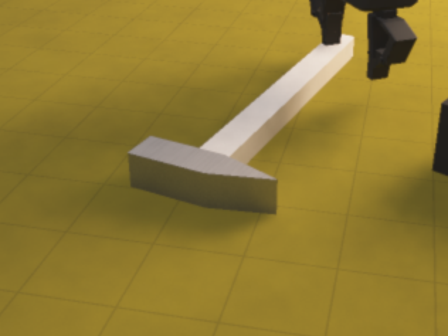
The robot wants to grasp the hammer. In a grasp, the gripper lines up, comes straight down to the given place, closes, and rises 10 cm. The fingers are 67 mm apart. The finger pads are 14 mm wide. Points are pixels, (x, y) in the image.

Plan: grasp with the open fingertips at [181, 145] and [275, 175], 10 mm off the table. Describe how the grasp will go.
It's held firmly, and lifts cleanly.
